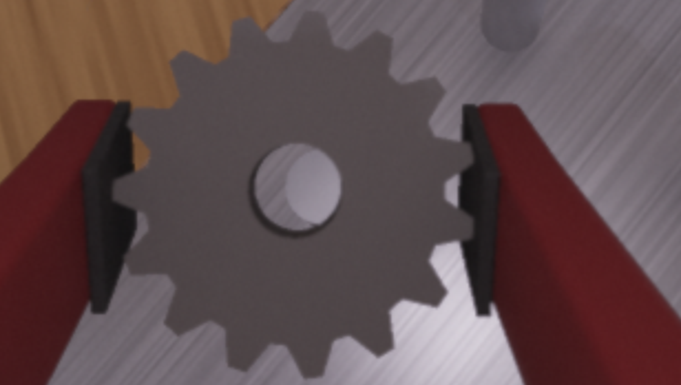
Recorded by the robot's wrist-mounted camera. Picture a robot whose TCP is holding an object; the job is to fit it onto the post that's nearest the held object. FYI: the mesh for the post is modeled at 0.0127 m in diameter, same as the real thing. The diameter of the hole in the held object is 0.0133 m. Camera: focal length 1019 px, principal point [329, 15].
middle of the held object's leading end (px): [297, 186]
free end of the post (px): [322, 186]
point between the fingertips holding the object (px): [296, 166]
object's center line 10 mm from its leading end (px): [295, 189]
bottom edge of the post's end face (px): [322, 224]
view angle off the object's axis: 3°
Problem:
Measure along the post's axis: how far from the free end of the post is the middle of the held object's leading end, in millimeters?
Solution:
Unclear from nearly end-on: about 9 to 28 mm. A look from the side would settle it.
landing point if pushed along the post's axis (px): [311, 198]
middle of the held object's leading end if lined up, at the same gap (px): [309, 172]
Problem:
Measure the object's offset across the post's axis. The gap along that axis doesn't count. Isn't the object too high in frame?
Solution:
No
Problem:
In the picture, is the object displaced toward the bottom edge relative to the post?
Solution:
Yes
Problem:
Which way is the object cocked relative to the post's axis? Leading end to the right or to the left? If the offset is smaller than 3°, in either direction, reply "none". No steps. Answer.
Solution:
left
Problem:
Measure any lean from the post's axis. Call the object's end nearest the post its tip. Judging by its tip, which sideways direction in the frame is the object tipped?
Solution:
Left
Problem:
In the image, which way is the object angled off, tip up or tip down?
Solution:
Tip up
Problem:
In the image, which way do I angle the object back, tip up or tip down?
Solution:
Tip down
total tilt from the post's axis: 12°
